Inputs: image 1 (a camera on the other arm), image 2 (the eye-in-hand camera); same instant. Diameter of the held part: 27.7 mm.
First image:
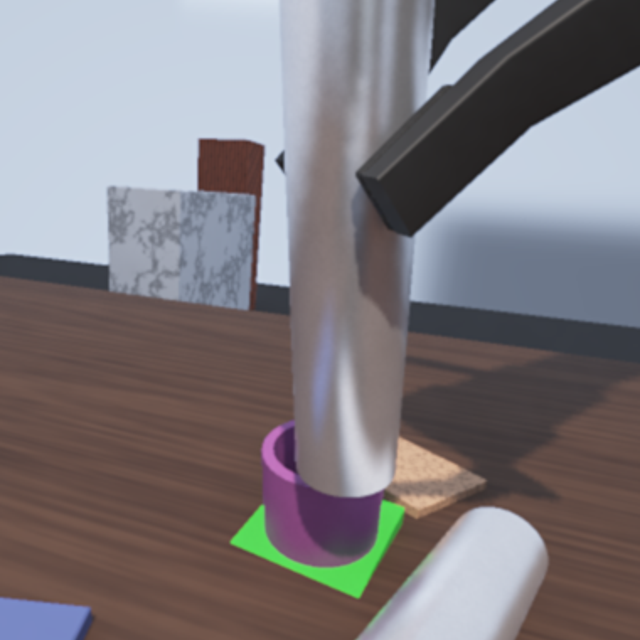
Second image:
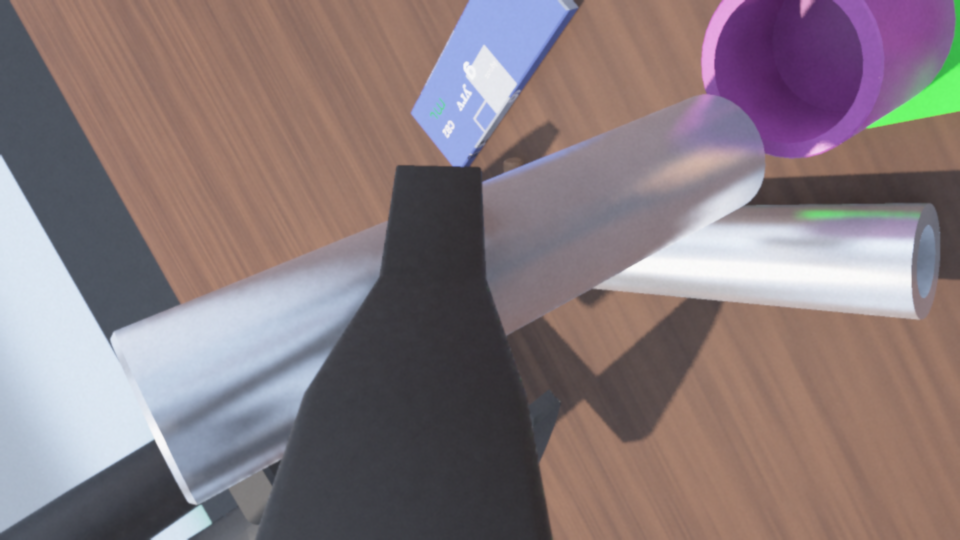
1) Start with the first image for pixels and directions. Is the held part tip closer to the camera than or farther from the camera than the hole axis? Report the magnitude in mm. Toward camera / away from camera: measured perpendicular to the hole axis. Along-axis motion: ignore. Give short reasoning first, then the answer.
The first image: tip at (345, 463), hole at (324, 448)
The second image: tip at (711, 154), hole at (781, 68)
Let g be the gap along the axis, d the offset away from the first image's camera, and s the offset to the right in the first image
s ≈ 6.6 mm
In the first image it looks -3.9 mm out along the axis: 0.82 g + 0.57 d - 0.01 s = -3.9
In the second image it looks 20.0 mm out along the axis: 0.53 g - 0.82 d - 0.19 s = 20.0
Solving: g = 9.2 mm, d = -20.0 mm
Answer: closer, 20.0 mm
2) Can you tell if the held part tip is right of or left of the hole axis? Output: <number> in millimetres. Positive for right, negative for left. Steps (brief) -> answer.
Tip at (345, 463), hole at (324, 448)
Gap along the axis ≈ 9.1 mm
Pushed straight in, it lands at (343, 489)
Its miss has a component of 21.9 px right
Scale that way ≈ 3.31 px/mm
Offset = 21.9 / 3.31 = 6.6 mm
Answer: 6.6
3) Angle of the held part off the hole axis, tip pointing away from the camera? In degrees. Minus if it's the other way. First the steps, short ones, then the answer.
If it were straight, the held part would be seen about 54° from end-on
It's seen about 52° from end-on
Its rear end leans 54 - 52 = 2° closer to the camera, so its tip points farther from the camera
Answer: 2
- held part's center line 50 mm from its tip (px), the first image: (349, 293)
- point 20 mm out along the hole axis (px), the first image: (326, 394)
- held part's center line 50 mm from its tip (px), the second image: (547, 232)
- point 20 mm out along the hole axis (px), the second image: (726, 94)
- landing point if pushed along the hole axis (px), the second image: (734, 142)
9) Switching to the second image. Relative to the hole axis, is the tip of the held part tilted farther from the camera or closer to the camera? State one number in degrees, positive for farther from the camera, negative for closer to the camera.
-2
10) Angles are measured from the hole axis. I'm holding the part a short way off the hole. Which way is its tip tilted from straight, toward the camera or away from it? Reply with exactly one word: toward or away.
toward
